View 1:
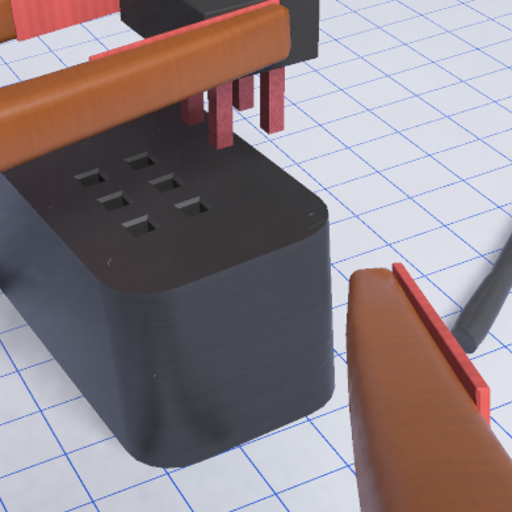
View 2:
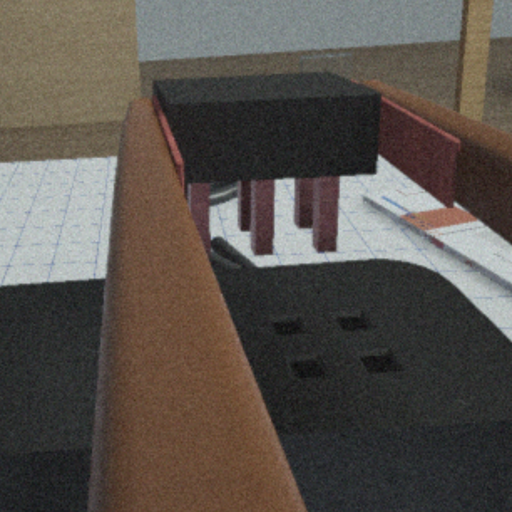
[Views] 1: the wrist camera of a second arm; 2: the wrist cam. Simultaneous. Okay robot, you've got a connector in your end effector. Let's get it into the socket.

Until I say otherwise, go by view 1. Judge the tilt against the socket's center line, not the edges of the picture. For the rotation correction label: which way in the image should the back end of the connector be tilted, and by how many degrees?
Left, 4°
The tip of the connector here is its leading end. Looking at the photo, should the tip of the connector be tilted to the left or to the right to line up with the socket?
To the right.
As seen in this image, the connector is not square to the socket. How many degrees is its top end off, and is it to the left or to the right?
4 degrees, to the right
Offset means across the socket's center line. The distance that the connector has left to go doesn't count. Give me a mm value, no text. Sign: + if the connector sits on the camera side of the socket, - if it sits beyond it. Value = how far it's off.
-11
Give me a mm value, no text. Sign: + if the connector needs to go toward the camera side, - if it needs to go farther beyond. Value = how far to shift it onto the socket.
11
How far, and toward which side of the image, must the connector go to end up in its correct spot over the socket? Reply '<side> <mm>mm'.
left 18mm
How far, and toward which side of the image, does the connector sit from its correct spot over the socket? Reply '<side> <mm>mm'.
right 18mm
